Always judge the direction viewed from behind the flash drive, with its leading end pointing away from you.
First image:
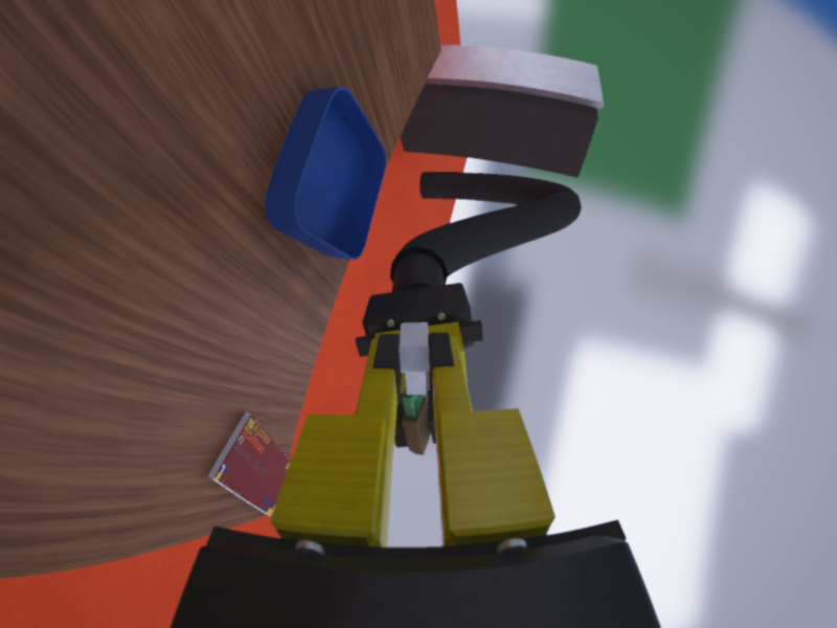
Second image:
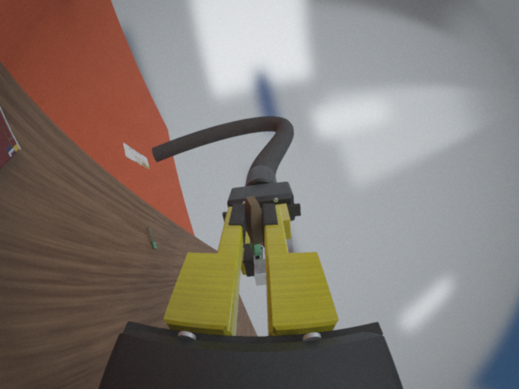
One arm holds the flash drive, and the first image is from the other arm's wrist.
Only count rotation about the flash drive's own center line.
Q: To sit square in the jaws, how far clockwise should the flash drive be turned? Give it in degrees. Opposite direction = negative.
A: 17
